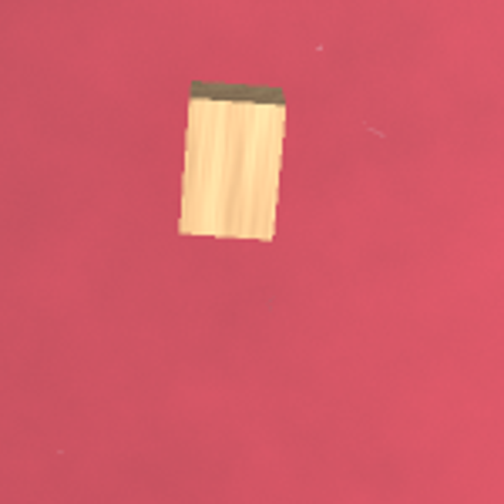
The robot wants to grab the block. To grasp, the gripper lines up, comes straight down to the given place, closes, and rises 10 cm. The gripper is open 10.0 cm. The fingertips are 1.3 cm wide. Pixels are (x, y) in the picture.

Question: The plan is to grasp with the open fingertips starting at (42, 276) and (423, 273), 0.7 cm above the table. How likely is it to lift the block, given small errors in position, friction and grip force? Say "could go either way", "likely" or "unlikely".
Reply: unlikely
